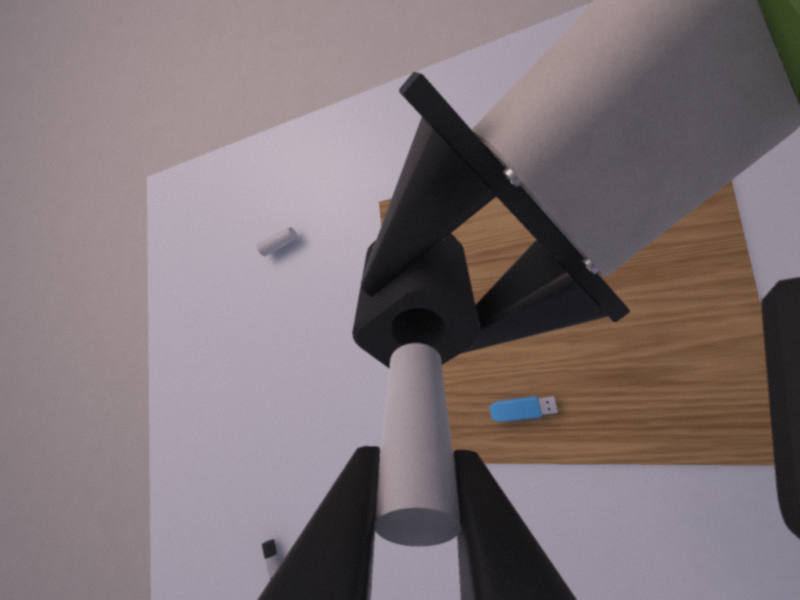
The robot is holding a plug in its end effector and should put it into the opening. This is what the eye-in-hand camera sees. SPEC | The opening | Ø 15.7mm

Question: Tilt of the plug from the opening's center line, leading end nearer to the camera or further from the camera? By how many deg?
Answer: 0 degrees
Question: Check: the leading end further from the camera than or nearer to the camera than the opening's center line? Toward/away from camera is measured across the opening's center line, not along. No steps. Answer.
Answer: Further
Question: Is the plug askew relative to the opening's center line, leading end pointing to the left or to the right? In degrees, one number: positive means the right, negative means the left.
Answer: 0
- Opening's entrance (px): (417, 329)
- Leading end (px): (415, 361)
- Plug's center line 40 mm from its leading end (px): (417, 518)
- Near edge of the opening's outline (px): (417, 307)
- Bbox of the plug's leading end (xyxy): [390, 343, 441, 379]
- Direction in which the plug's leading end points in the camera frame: [0.02, -0.61, 0.80]
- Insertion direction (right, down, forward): [0.02, -0.61, 0.80]
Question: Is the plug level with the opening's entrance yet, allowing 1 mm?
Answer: No
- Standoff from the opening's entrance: 11.2 mm
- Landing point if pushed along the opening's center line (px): (415, 333)
